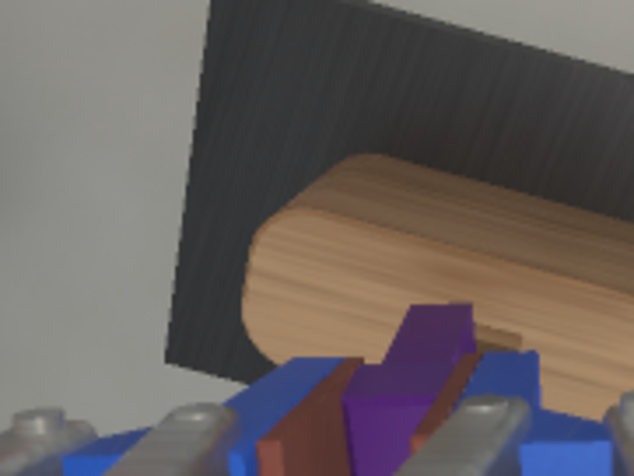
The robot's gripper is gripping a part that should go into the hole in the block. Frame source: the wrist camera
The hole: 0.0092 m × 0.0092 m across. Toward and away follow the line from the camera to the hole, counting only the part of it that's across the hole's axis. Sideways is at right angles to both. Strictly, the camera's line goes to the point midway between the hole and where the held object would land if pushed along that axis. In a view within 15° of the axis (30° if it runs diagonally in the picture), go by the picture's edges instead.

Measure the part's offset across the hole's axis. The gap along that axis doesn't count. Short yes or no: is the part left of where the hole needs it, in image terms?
Yes

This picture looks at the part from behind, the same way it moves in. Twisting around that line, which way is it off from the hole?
Counterclockwise.

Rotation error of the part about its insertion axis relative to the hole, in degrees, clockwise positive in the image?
-16

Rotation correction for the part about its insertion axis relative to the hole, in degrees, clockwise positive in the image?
+16

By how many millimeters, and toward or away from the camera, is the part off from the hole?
2.2 mm toward the camera.

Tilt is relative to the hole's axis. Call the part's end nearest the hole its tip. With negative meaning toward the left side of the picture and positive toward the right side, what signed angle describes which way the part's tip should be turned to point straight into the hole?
+3°

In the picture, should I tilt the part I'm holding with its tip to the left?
No

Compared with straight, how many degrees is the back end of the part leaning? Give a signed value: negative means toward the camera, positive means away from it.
-2°

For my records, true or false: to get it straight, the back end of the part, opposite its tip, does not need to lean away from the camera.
False
